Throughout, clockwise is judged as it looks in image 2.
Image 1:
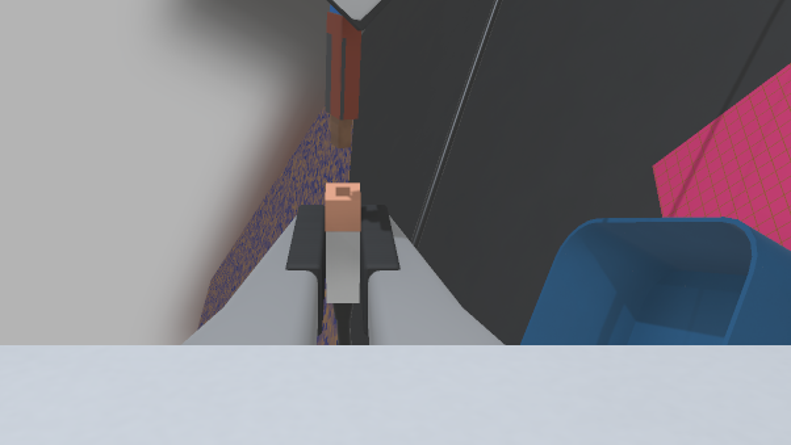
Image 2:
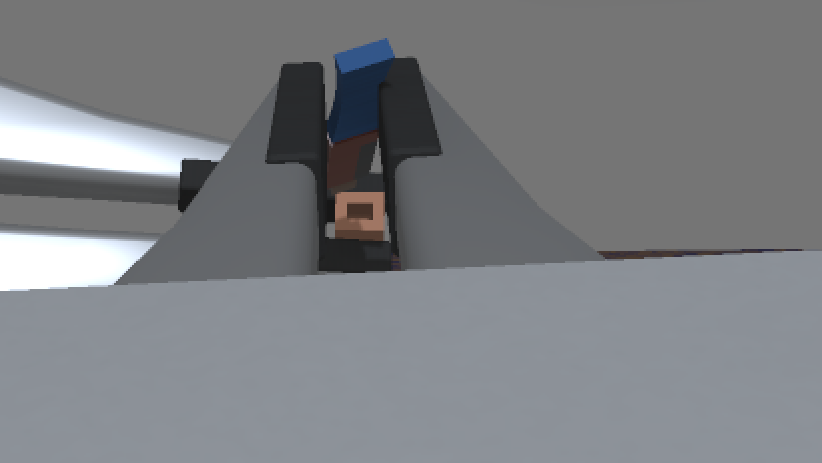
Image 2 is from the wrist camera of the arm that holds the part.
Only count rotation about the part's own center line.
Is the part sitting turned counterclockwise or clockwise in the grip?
counterclockwise
